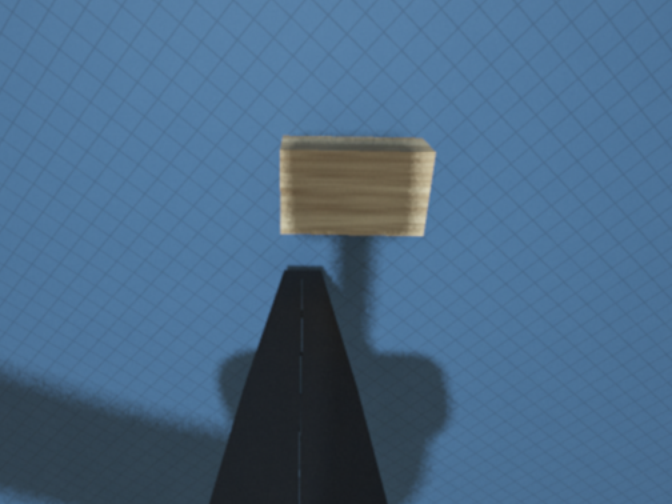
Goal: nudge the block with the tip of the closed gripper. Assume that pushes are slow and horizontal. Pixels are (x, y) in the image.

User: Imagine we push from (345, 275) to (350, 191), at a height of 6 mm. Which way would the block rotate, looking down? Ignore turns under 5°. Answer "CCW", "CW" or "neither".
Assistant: neither

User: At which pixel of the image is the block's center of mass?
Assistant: (352, 185)

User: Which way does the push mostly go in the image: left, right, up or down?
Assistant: up
